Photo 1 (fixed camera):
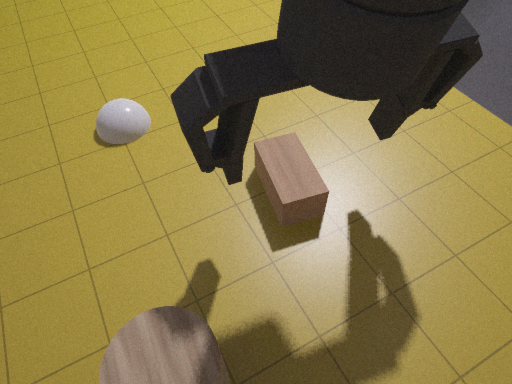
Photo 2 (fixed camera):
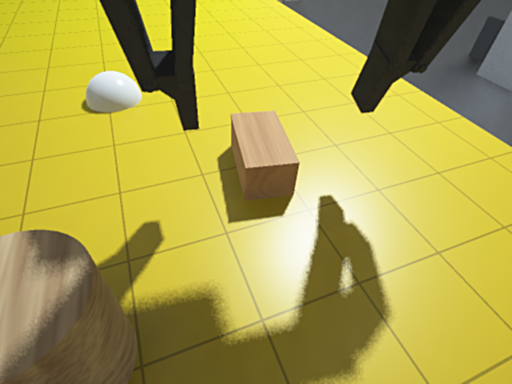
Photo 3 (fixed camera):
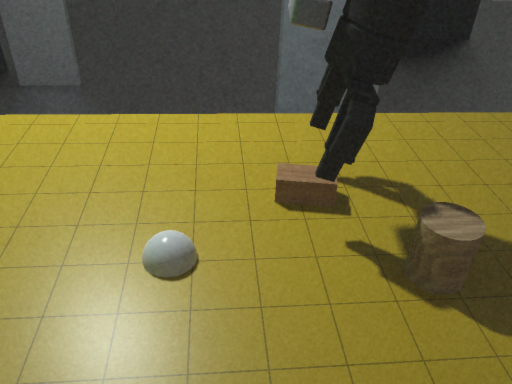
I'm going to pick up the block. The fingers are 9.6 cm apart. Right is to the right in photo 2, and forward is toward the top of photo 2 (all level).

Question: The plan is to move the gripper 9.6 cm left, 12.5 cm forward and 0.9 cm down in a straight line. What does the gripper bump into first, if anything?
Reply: Nothing
